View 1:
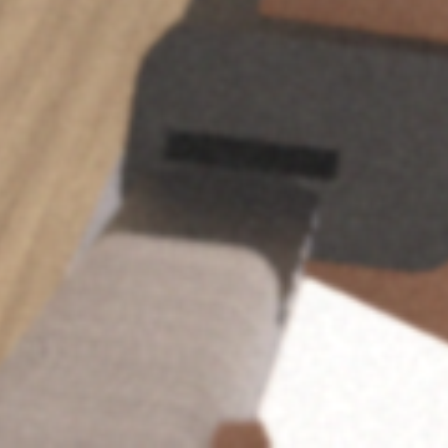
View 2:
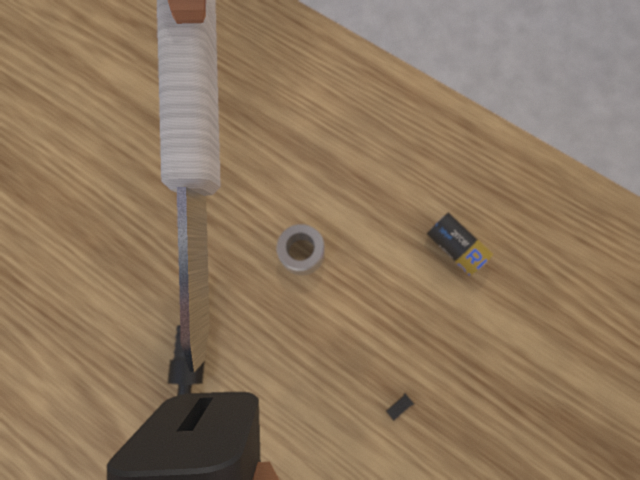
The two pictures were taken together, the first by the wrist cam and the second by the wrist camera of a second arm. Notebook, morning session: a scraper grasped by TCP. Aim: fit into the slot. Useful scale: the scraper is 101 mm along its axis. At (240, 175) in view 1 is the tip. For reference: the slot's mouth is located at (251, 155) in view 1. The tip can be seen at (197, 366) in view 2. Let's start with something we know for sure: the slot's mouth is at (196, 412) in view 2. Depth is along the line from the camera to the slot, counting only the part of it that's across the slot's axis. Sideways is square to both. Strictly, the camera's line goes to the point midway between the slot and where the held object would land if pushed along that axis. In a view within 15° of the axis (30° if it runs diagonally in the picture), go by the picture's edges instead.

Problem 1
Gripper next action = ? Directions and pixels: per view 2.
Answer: It's lined up and straight, so slide it straight in.
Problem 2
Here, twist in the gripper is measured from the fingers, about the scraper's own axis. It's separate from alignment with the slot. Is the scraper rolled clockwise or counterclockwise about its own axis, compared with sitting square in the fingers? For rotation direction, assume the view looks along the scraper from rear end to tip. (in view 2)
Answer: Clockwise
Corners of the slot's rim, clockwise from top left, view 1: (166, 128), (340, 150), (336, 182), (161, 159)
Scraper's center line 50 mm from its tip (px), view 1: (162, 330)
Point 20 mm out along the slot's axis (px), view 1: (228, 200)
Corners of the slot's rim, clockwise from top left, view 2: (199, 397), (213, 397), (192, 430), (175, 431)
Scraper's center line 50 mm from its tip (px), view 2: (192, 163)
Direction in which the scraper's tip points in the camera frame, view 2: [0.03, 1.00, -0.02]
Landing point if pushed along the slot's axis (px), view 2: (198, 412)
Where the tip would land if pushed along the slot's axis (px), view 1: (252, 151)
